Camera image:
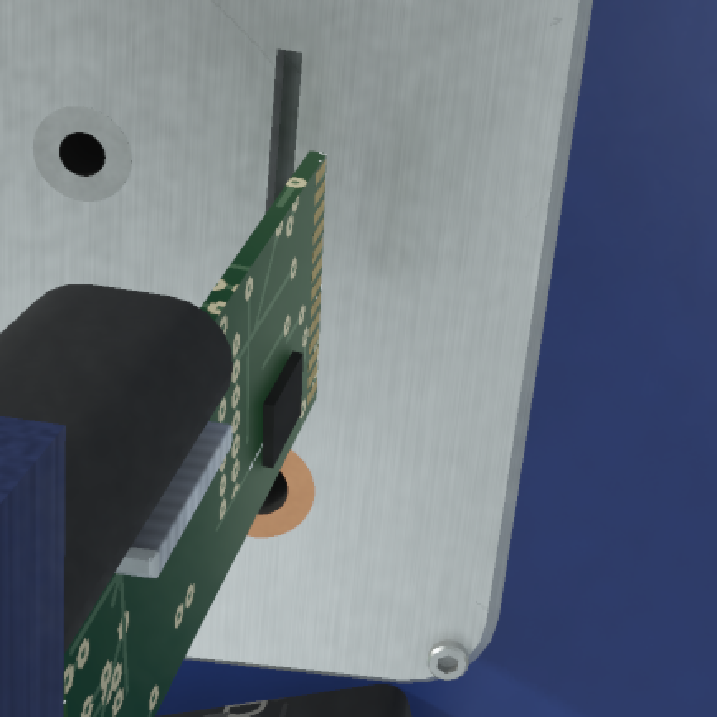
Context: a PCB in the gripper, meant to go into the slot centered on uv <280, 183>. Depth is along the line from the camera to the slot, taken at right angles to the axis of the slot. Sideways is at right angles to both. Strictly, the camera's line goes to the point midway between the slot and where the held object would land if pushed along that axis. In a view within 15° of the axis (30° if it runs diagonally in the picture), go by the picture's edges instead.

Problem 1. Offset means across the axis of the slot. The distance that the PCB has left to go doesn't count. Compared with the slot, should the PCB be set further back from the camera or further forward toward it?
Further forward

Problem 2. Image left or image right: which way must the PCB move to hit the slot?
Image left

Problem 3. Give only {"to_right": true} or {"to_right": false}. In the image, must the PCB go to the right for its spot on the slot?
{"to_right": false}

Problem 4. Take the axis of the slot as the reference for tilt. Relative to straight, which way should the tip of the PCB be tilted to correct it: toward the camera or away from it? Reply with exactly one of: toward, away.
away

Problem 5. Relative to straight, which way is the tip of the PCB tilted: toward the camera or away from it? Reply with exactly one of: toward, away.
toward

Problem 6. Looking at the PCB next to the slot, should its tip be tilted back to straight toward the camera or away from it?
Its tip should be tilted back away from the camera.

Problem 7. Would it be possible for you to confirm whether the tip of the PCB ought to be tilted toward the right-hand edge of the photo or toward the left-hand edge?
It ought to be tilted toward the left-hand edge.
